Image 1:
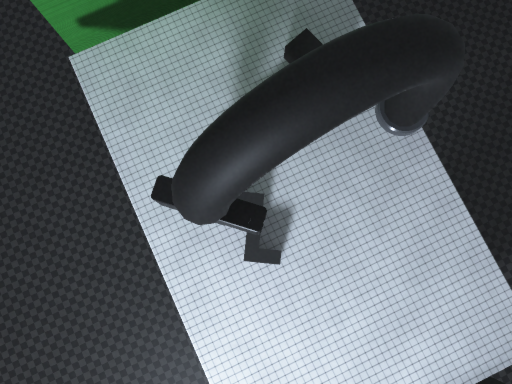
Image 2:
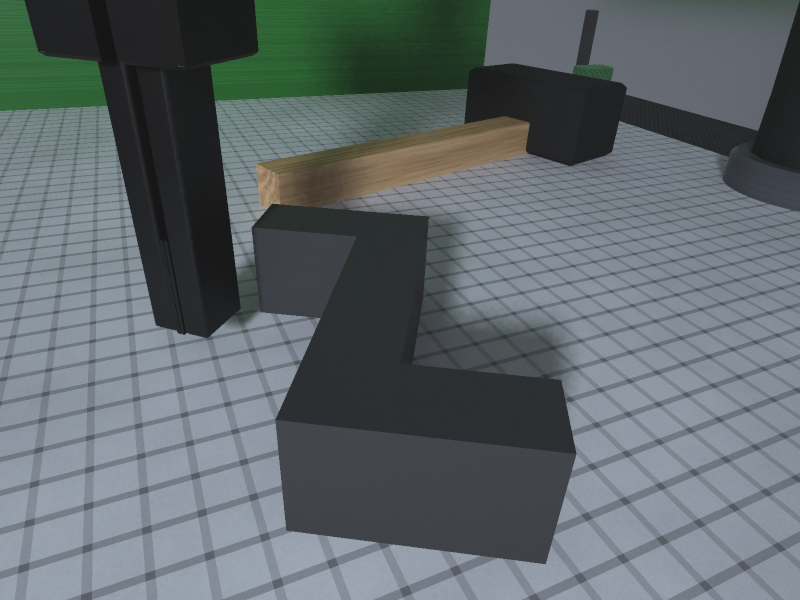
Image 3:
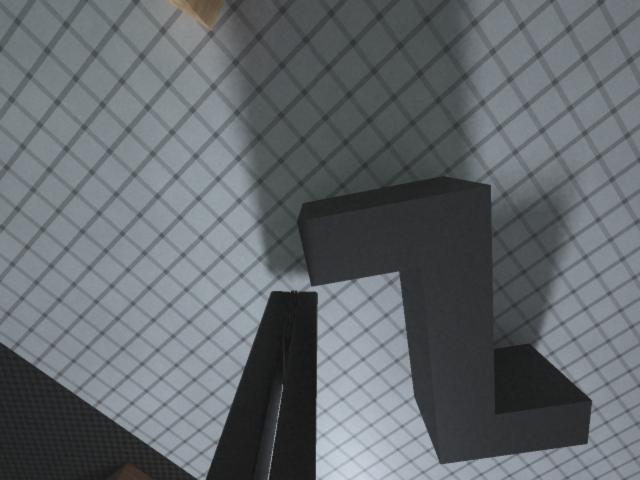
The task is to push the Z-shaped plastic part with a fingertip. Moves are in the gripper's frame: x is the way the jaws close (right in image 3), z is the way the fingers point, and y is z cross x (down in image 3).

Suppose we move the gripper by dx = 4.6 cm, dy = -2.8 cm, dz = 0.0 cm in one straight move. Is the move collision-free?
No
